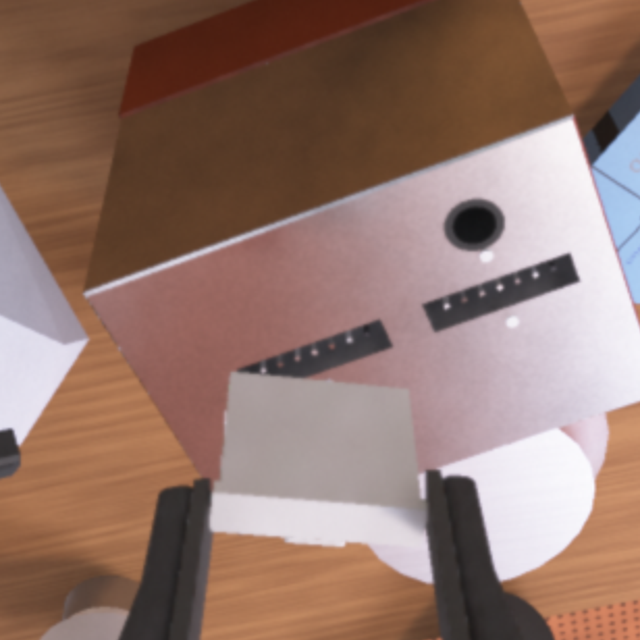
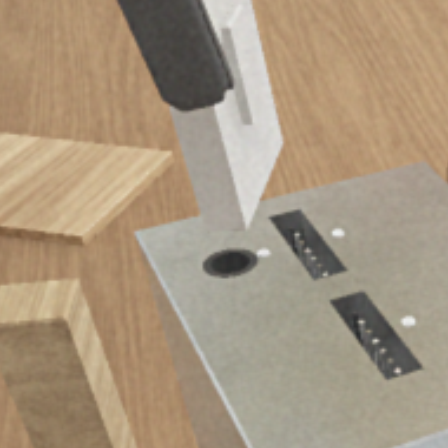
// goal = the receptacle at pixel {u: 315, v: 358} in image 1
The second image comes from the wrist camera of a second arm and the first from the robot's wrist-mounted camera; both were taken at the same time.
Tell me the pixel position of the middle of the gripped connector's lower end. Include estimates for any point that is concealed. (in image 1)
[317, 395]

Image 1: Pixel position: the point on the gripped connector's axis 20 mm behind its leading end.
[319, 498]

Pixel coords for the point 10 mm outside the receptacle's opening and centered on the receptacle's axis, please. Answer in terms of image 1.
[317, 399]

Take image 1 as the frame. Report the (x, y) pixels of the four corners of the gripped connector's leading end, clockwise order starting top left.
[230, 370], [408, 387], [401, 419], [226, 402]

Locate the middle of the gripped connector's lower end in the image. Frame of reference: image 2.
[246, 186]

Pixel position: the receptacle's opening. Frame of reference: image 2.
[374, 333]

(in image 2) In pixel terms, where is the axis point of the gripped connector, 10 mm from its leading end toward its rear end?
[229, 119]

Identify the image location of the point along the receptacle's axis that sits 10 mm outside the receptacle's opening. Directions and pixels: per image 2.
[367, 279]

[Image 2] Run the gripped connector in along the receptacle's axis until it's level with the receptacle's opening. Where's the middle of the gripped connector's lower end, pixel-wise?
[279, 341]

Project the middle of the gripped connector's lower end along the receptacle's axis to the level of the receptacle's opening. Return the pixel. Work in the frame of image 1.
[311, 282]

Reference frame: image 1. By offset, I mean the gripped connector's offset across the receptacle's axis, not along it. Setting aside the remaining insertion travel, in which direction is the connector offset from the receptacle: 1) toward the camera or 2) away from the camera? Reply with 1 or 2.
1

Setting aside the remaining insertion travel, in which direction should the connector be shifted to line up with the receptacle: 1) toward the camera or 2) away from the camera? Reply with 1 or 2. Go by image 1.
2

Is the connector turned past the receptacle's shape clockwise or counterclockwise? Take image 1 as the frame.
clockwise

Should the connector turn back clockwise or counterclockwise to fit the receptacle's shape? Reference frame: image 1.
counterclockwise

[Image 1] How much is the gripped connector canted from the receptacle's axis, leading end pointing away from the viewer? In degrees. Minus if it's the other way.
2.1

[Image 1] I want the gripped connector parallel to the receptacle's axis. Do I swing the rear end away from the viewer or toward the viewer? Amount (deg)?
away, 2.1°

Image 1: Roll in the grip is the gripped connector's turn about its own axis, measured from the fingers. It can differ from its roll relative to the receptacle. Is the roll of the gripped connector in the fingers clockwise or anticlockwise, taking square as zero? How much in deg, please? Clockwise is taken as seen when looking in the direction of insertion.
clockwise, 9.2°
